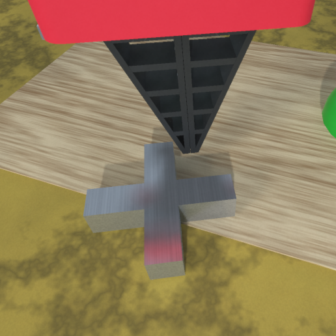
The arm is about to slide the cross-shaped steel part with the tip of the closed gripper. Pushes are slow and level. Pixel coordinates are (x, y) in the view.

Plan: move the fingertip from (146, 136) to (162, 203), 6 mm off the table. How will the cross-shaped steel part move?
It slides along with almost no turn.
